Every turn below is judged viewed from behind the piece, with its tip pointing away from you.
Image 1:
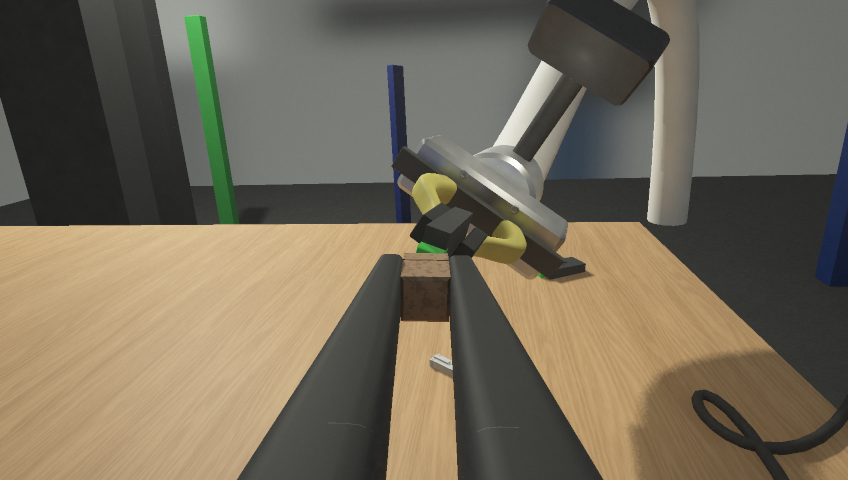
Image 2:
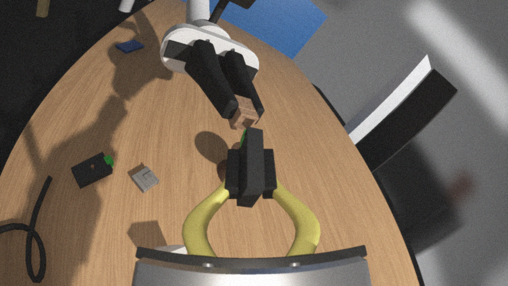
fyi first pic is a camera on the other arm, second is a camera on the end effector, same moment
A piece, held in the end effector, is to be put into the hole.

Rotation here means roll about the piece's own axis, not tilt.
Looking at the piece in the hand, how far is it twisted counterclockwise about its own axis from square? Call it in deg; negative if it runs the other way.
-17.0

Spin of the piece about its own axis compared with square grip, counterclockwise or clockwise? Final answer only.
clockwise
